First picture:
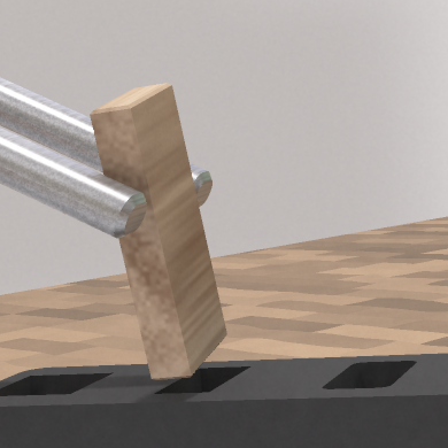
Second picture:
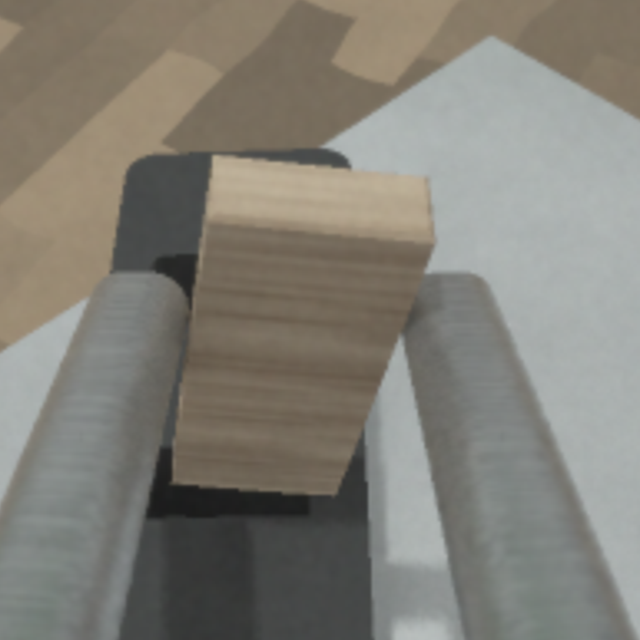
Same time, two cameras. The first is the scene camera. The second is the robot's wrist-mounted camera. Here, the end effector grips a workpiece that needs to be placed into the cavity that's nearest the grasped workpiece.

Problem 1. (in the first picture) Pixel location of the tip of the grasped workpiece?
(191, 358)
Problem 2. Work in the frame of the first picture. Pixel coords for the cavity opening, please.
(204, 379)
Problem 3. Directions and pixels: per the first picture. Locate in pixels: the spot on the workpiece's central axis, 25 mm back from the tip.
(166, 252)
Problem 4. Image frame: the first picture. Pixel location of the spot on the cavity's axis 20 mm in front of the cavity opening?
(195, 291)
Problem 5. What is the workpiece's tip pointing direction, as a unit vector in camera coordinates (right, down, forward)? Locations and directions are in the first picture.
[0.19, 0.96, 0.19]
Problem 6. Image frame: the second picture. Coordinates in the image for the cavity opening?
(219, 482)
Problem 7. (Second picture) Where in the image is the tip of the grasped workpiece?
(254, 464)
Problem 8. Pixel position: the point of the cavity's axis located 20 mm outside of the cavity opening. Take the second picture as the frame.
(204, 410)
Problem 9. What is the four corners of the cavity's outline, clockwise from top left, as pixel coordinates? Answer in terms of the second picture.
(133, 446), (310, 444), (310, 519), (126, 519)
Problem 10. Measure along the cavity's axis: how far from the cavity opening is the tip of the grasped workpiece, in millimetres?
6 mm
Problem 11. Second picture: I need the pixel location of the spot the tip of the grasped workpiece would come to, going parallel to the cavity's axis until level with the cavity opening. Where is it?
(257, 483)
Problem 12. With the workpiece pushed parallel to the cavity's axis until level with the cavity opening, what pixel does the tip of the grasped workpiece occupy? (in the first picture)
(193, 385)
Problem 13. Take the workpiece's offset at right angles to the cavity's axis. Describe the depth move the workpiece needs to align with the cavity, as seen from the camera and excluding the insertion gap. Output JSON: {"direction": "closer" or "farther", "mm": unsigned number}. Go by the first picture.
{"direction": "farther", "mm": 5}
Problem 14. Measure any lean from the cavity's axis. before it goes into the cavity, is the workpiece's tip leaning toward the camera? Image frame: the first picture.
no
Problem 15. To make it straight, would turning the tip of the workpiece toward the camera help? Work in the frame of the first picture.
Yes
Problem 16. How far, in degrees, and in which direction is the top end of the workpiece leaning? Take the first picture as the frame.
7° to the left
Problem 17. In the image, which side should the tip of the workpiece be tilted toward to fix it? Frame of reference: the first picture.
Left
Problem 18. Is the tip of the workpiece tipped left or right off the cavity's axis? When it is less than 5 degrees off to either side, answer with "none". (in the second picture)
left
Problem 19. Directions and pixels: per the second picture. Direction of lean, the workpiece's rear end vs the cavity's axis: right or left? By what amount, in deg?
11 degrees right
